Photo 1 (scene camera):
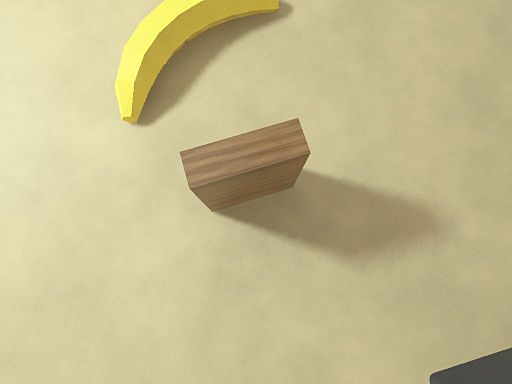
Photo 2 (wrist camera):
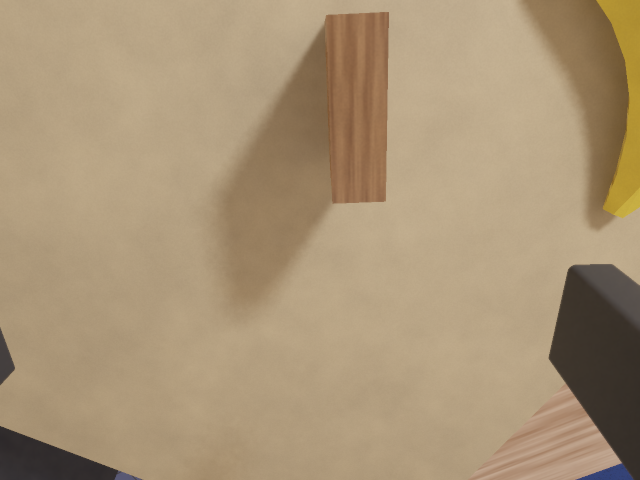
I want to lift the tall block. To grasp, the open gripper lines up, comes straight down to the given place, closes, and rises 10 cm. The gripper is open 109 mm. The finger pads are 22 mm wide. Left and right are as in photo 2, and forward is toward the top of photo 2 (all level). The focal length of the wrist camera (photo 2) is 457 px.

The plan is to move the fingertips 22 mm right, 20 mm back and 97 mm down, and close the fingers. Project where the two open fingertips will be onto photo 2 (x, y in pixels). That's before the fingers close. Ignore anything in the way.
(220, 229) and (487, 224)

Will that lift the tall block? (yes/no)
no

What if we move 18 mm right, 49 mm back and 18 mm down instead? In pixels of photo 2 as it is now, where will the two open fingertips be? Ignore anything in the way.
(158, 436) and (554, 429)
